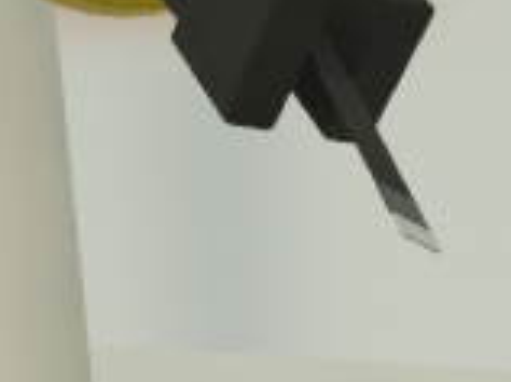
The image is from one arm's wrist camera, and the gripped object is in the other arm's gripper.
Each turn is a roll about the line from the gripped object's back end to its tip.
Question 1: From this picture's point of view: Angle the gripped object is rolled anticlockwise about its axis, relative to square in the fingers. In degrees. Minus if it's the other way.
-18
